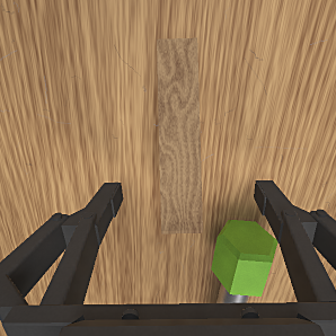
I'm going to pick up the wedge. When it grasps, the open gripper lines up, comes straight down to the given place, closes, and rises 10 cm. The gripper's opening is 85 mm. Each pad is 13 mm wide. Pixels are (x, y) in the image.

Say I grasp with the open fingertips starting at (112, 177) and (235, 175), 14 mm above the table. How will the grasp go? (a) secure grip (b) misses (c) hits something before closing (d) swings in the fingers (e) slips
a
